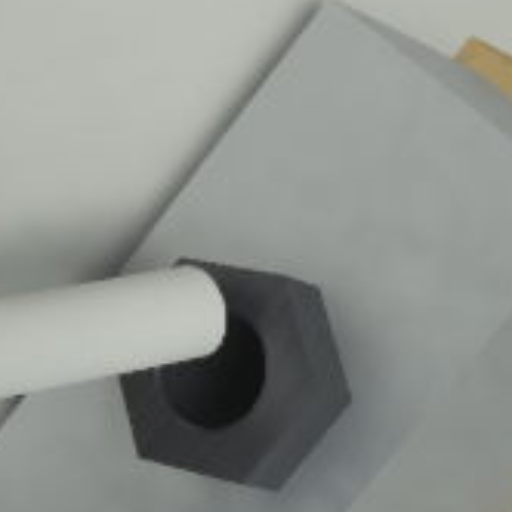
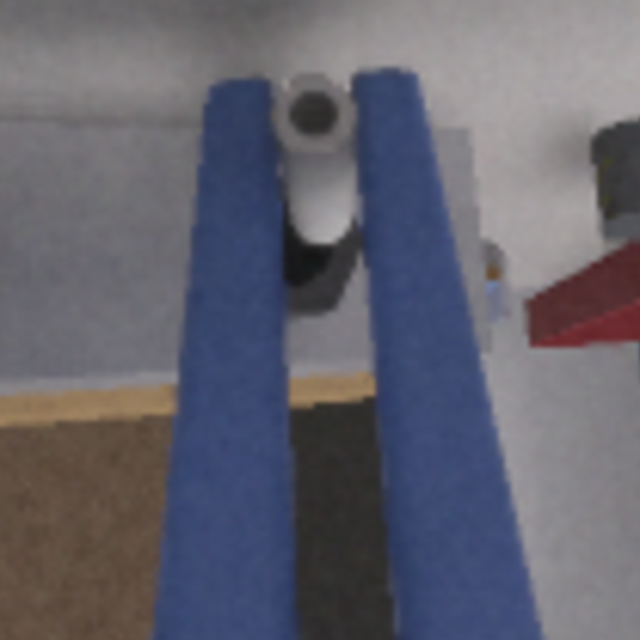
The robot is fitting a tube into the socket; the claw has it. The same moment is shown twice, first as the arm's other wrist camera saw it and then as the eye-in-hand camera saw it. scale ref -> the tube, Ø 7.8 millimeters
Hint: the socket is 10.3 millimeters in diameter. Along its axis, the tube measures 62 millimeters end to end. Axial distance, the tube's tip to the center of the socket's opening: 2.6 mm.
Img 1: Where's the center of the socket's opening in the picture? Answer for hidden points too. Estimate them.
(209, 367)

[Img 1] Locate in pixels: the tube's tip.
(192, 311)

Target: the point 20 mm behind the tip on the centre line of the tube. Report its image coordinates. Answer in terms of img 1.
(12, 346)

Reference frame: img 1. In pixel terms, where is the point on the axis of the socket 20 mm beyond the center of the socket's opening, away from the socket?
(73, 332)

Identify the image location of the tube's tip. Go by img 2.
(322, 213)

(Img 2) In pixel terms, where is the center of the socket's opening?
(293, 242)

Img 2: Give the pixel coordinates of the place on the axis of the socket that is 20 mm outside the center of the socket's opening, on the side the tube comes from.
(351, 216)

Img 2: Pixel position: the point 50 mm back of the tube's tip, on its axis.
(316, 138)

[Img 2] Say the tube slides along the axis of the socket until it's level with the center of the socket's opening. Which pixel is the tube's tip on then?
(315, 217)

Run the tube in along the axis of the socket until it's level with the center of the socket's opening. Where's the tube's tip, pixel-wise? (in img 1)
(208, 315)

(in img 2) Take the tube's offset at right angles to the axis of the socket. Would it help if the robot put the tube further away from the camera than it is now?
No

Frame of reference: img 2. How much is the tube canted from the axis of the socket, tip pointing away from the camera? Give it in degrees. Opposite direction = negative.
21

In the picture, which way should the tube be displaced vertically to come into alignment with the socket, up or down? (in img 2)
Down

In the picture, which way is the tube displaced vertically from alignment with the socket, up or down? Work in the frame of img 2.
Up
